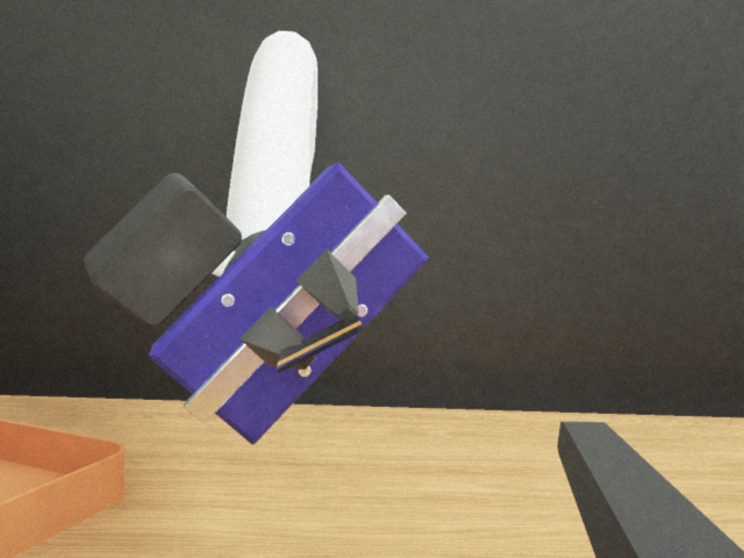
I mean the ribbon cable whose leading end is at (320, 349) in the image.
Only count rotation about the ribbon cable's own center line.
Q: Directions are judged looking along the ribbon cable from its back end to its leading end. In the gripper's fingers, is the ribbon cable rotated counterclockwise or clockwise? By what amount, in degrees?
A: Counterclockwise, 19.3°

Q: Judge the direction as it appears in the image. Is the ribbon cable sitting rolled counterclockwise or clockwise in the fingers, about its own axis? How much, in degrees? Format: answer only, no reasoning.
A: Clockwise, 19.3°

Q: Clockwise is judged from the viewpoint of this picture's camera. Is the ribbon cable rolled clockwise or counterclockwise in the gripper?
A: Clockwise

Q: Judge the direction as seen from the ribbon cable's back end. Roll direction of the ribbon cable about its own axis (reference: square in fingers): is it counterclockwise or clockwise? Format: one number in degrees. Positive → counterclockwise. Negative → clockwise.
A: +19.3
